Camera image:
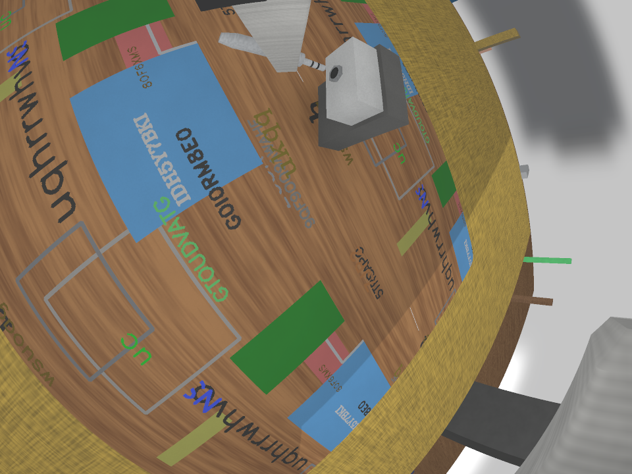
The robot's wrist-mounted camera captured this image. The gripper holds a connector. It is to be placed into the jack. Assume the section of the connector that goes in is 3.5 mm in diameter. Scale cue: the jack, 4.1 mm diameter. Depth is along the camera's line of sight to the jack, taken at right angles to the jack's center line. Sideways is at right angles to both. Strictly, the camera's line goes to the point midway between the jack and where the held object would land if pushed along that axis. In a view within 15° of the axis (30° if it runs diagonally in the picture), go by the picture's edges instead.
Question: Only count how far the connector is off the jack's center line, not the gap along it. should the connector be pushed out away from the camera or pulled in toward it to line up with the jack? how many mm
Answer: pulled in toward the camera, 6 mm
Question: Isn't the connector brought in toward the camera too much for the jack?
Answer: No
